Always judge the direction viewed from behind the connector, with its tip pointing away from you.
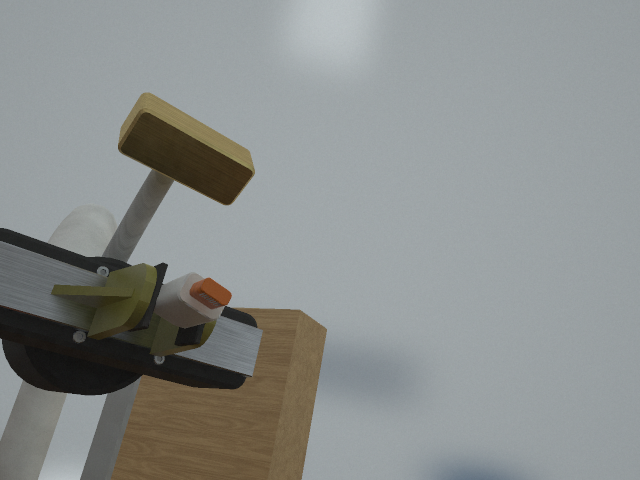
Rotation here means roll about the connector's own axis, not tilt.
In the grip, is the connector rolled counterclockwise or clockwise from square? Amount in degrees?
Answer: 14.3° counterclockwise
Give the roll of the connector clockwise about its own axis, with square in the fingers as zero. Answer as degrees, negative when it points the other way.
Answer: -14.3
